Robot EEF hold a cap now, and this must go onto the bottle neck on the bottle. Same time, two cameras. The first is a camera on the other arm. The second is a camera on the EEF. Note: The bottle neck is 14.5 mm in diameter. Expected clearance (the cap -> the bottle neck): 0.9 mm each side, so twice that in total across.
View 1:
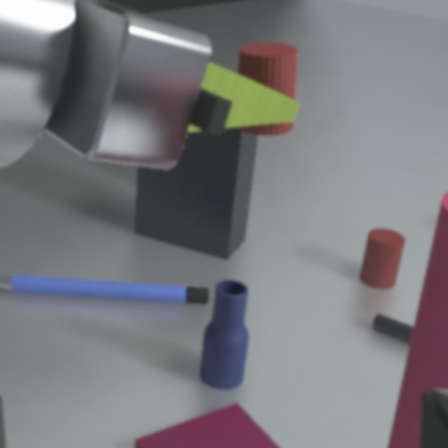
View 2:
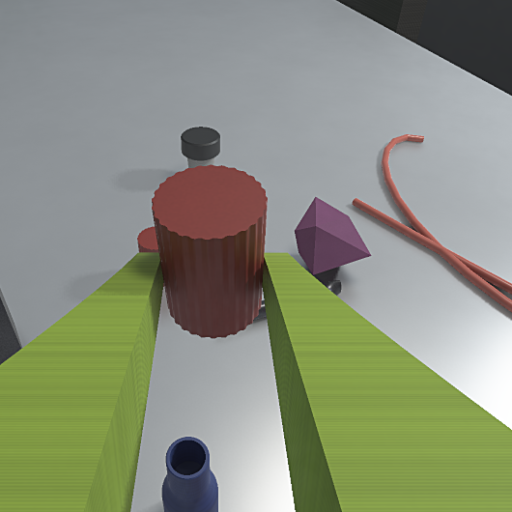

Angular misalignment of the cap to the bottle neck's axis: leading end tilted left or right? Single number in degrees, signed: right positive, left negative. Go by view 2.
+2

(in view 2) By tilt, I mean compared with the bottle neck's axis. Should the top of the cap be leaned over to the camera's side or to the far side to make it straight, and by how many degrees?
To the far side, 5 degrees.

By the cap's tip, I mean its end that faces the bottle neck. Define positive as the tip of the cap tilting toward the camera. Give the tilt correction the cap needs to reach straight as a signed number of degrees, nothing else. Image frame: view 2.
5

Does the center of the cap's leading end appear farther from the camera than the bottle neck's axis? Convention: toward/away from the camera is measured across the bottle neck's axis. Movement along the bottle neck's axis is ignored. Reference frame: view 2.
No

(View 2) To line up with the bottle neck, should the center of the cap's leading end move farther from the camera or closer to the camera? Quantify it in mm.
Farther, 1.2 mm

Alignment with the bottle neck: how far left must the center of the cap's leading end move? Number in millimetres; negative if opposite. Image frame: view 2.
+8.6
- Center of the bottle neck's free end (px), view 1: (232, 287)
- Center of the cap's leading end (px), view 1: (265, 126)
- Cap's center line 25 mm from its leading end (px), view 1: (267, 60)
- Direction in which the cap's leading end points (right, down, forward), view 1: [0.01, 0.89, 0.45]
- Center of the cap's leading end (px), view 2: (214, 299)
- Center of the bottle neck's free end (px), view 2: (187, 457)
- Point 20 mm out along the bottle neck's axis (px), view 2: (185, 425)
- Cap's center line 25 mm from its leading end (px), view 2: (210, 215)
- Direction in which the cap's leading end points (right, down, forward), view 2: [0.04, 0.71, 0.71]
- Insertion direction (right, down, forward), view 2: [0.00, 0.76, 0.65]
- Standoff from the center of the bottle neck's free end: 75.7 mm
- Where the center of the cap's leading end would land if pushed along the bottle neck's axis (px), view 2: (214, 459)
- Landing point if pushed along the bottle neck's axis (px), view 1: (243, 297)

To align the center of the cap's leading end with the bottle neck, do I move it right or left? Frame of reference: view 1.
Left
